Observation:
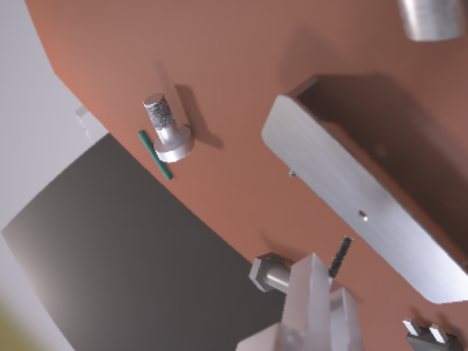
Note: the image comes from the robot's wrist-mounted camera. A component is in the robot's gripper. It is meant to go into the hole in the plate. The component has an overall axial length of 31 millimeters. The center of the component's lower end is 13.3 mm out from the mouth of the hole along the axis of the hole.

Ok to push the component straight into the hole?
Not yet. Tilt the component's back end 14° left and 28° to the near side, pivoting on its leading end. Shift the component 1.6 mm left and 3.4 mm to the far side. Then slide it straight in.

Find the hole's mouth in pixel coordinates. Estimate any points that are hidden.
(362,214)

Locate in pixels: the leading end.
(349,237)

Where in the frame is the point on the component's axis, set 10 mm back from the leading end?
(337,261)

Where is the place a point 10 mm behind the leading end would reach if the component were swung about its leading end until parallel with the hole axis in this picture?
(333,256)

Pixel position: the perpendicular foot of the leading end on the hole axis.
(343,237)

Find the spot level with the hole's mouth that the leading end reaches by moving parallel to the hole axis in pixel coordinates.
(367,214)
